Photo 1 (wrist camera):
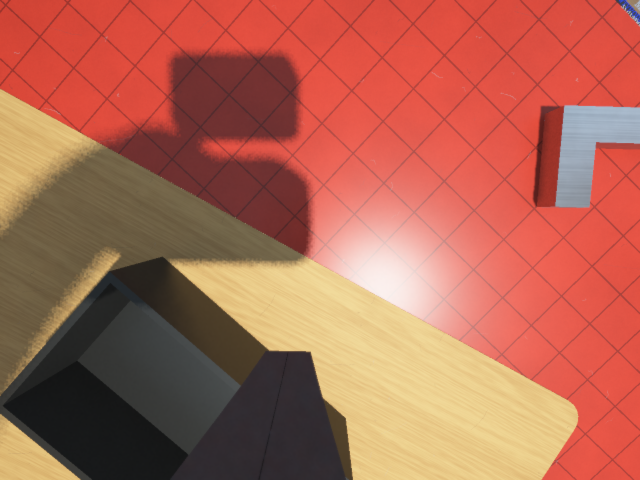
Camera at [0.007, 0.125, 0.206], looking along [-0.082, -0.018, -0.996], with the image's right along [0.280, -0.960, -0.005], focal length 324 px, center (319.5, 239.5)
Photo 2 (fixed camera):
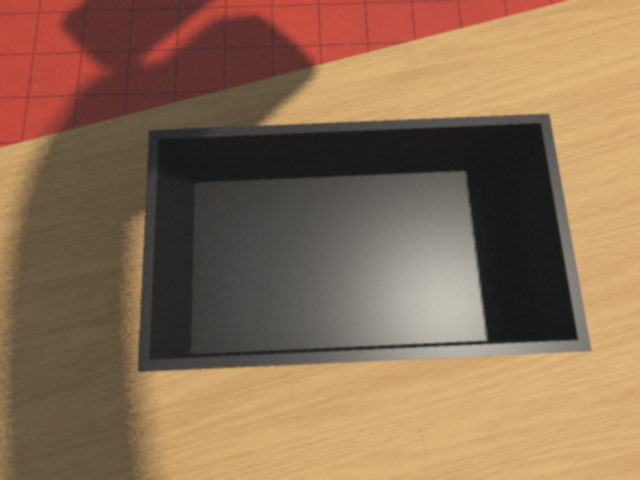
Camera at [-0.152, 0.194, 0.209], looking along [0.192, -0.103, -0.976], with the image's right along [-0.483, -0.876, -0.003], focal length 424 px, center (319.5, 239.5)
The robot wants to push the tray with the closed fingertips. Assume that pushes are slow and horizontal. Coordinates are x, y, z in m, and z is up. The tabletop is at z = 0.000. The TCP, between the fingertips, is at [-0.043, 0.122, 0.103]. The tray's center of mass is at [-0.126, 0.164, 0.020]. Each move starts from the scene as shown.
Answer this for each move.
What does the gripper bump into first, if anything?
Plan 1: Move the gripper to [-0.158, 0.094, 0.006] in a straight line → The tray
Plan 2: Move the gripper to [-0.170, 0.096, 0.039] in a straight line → The tray
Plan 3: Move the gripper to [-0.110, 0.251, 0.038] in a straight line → The tray
